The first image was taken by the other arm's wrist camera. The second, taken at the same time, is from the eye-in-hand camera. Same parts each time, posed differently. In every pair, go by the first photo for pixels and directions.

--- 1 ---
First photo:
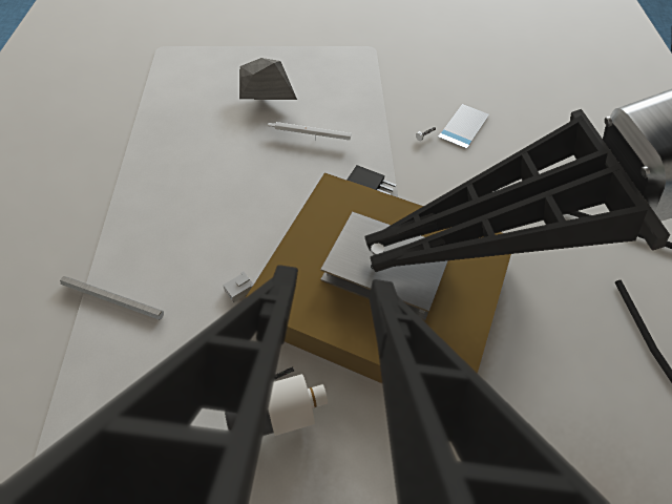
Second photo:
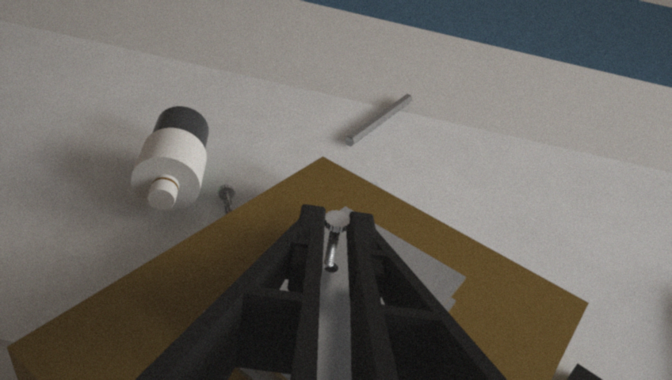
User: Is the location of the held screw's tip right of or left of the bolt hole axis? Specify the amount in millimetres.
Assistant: right, 0.3 mm
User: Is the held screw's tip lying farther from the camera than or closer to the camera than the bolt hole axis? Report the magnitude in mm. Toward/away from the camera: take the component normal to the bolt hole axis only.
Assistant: closer, 0.9 mm
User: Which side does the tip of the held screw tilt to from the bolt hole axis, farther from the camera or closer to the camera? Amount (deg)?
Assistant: 0°
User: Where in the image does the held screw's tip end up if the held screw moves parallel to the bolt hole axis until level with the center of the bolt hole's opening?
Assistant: [374, 267]
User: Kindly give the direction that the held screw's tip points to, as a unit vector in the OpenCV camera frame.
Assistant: [-0.03, 0.57, 0.82]

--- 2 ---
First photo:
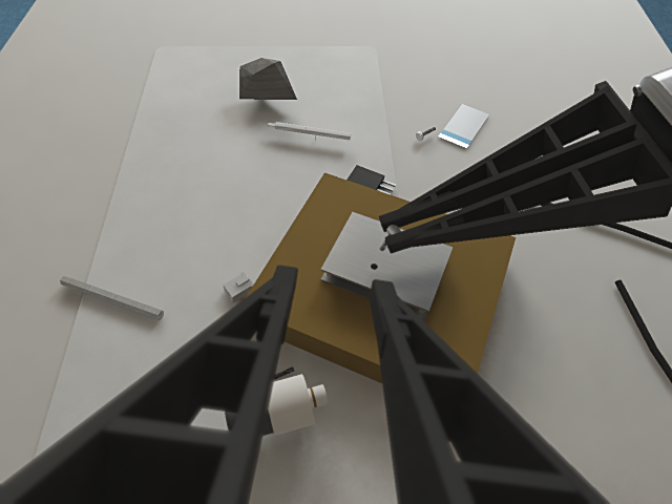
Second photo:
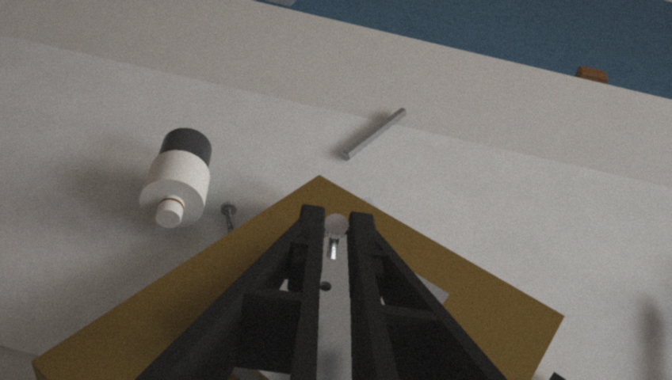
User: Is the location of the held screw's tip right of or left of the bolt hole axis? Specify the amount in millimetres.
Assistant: right, 2.5 mm
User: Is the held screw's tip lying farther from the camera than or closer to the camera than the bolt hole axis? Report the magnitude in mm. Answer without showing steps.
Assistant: farther, 0.9 mm
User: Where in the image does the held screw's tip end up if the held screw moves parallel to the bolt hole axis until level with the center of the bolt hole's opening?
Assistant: [378, 265]
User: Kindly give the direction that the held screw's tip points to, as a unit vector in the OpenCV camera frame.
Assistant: [-0.30, 0.54, 0.79]

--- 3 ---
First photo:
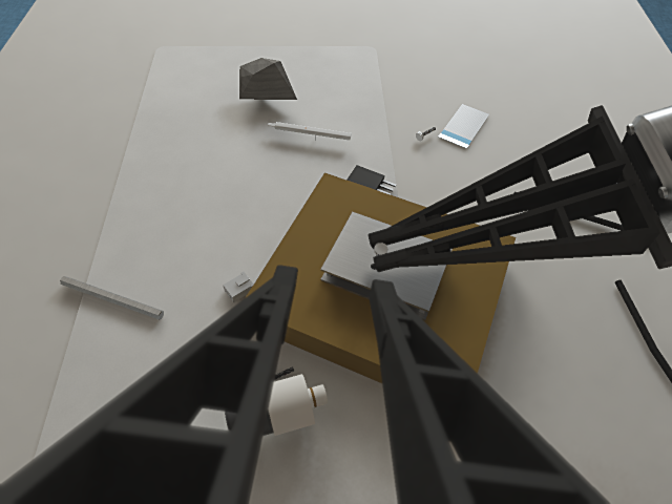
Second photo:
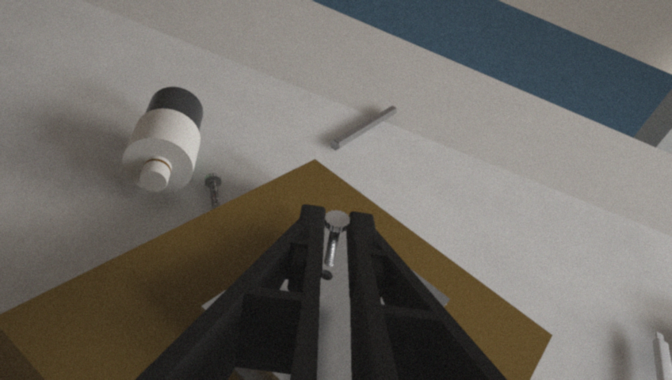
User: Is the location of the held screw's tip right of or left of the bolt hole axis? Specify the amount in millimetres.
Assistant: right, 1.1 mm
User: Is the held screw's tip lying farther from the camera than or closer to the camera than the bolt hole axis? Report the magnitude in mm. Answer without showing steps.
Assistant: closer, 0.6 mm
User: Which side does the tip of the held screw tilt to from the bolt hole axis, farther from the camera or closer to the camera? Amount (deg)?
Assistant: farther, 10°
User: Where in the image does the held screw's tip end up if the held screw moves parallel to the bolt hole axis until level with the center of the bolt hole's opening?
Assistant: [375, 267]
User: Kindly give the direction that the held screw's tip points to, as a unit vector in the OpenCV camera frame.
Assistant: [-0.05, 0.42, 0.91]

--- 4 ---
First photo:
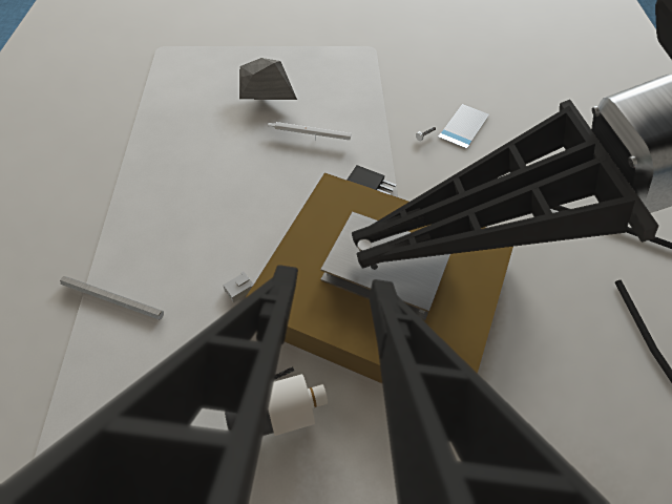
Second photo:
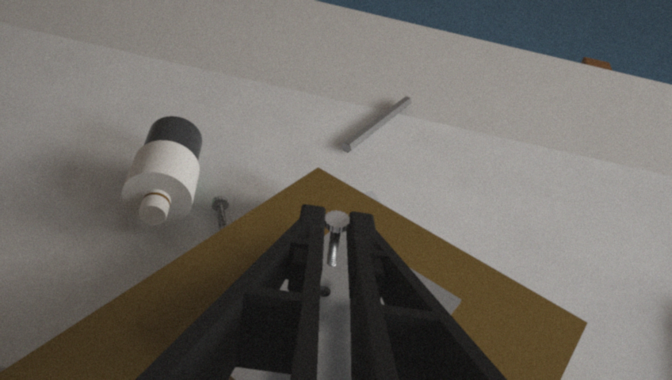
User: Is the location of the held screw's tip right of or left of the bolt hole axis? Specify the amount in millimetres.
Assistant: left, 7.1 mm
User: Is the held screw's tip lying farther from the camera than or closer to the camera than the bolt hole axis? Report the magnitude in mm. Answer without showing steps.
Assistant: closer, 1.2 mm
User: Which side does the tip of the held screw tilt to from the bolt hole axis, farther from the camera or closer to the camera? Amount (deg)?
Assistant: farther, 3°
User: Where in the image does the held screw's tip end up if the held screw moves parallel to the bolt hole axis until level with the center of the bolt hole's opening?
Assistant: [361, 266]
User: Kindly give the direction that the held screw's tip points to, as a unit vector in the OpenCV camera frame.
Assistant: [-0.03, 0.53, 0.85]
